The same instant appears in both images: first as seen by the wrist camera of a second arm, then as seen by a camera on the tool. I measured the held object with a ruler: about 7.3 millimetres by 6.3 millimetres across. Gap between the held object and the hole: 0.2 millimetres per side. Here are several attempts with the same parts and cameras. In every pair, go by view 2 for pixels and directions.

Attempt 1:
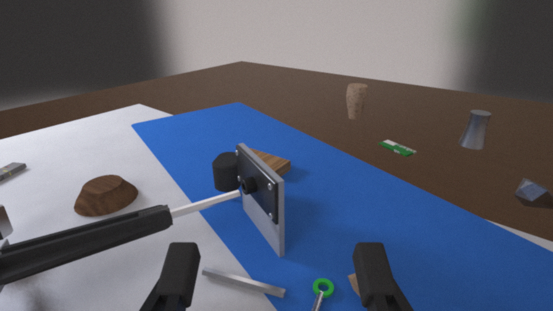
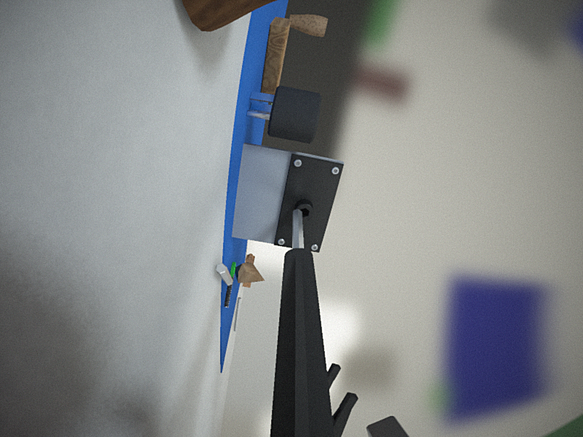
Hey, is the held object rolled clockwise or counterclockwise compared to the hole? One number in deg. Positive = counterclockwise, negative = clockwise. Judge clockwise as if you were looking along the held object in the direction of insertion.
2

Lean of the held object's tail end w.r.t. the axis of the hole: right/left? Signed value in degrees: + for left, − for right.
0

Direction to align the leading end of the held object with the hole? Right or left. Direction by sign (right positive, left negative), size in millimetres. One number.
5
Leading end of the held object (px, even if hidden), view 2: [297, 213]
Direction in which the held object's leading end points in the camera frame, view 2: [0.01, -0.46, 0.89]

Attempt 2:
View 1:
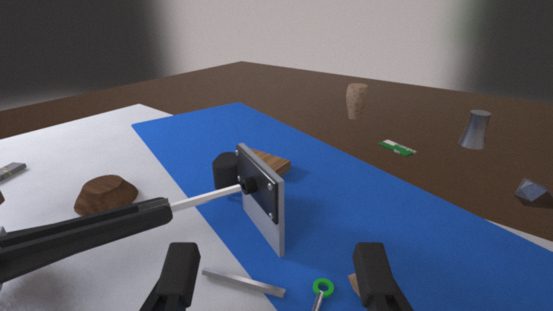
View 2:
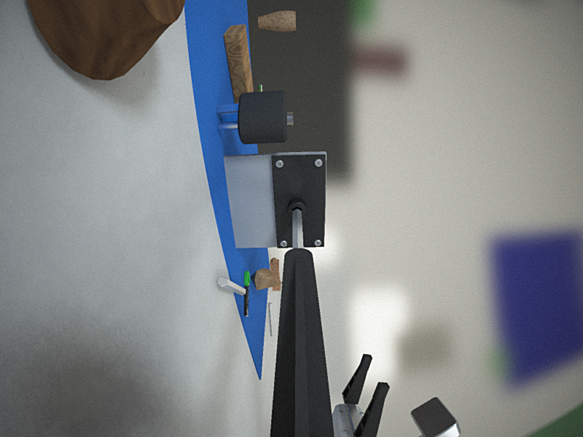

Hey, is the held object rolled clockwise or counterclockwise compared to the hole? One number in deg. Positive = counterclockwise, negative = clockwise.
0

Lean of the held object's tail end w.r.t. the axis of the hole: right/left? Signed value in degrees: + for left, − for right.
0

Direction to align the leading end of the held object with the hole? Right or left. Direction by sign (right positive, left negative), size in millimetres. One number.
0
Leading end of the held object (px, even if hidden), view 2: [297, 213]
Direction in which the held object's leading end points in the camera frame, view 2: [0.01, -0.46, 0.89]
